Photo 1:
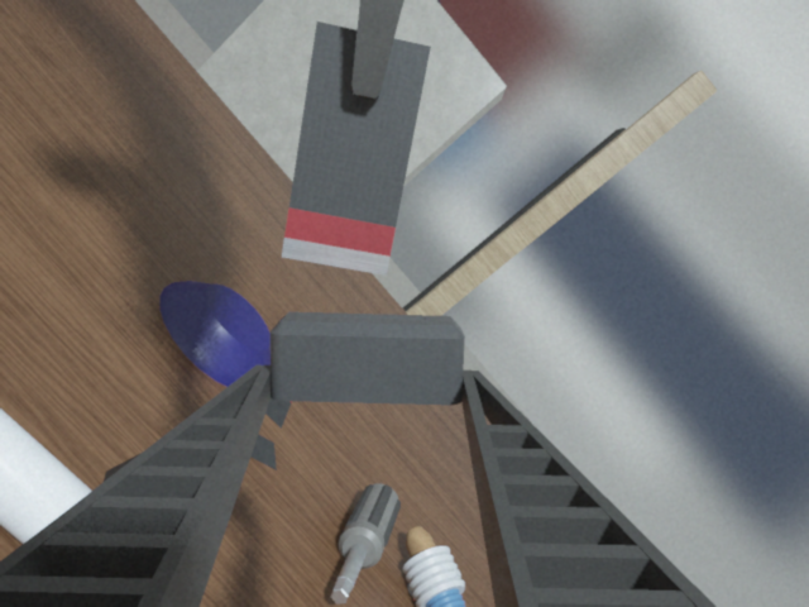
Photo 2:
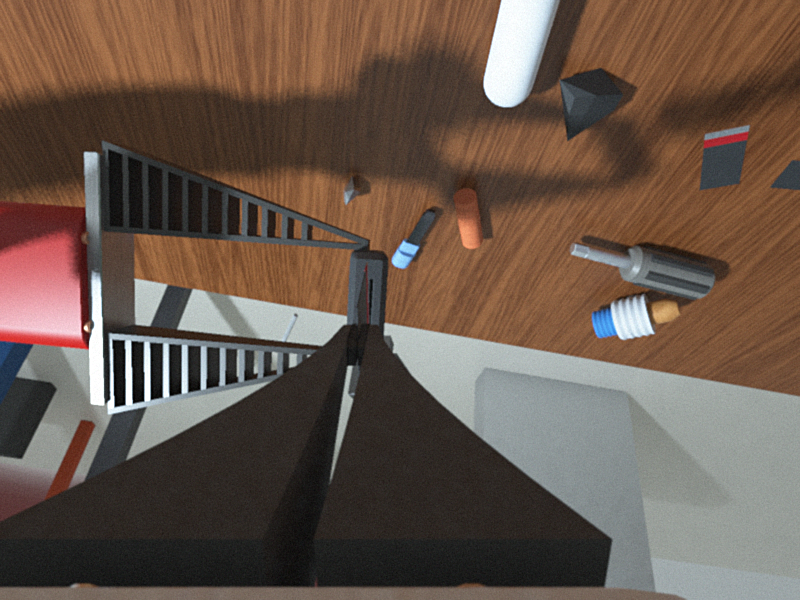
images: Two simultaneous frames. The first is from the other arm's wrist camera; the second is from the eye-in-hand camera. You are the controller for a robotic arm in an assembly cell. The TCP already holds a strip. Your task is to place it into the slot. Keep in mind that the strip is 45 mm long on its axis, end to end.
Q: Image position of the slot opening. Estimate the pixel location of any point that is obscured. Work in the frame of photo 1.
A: (371, 317)

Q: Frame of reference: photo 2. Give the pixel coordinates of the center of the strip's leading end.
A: (368, 293)

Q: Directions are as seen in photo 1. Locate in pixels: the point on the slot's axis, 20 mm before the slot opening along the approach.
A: (373, 221)

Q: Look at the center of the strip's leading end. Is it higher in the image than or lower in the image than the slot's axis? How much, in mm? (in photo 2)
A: Higher, 7.8 mm

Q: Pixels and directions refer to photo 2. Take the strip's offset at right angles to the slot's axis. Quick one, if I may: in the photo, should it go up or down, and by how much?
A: Down, 7.8 mm

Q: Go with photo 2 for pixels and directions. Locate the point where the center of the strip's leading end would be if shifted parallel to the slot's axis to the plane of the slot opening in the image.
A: (367, 288)

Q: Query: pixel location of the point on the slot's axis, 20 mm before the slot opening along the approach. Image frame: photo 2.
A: (371, 321)

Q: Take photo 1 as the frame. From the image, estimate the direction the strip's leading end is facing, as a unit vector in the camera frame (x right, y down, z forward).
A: [-0.19, 0.95, 0.24]

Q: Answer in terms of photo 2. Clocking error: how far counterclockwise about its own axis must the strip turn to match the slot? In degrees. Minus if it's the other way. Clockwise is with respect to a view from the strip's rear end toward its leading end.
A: -4

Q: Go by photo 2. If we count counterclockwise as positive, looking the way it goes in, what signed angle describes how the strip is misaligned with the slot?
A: 4°

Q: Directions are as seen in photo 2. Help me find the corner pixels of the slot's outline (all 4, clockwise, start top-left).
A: (370, 279), (373, 279), (369, 340), (367, 339)

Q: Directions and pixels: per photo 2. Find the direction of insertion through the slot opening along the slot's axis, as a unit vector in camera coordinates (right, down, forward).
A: [-0.07, -0.17, 0.98]

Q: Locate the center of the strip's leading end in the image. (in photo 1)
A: (334, 266)

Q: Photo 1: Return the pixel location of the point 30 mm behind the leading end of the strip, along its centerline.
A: (360, 115)

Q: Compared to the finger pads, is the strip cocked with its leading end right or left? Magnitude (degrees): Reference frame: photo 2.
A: 0°

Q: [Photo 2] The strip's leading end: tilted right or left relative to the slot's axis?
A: Right

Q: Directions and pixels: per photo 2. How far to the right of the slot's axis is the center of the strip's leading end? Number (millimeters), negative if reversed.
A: -0.9

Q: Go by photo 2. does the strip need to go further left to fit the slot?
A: no

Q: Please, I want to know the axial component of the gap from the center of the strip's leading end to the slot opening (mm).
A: 10.8 mm

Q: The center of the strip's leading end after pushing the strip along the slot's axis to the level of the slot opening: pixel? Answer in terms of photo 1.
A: (334, 317)

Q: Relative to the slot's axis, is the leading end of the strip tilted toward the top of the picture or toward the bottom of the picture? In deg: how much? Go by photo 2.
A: Up, 9°

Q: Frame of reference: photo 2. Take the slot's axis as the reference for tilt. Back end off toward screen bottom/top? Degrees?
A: Toward screen bottom, 9°

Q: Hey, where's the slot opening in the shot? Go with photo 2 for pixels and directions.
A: (370, 309)
